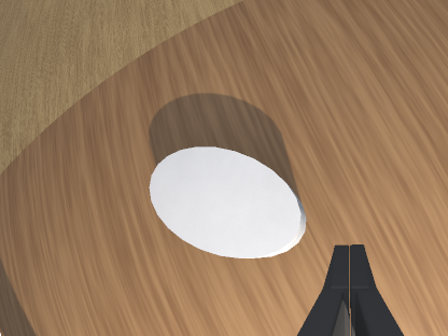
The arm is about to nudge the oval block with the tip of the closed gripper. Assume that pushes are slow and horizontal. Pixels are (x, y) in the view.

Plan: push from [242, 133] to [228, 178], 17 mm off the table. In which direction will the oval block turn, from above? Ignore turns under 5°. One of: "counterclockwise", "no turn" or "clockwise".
no turn
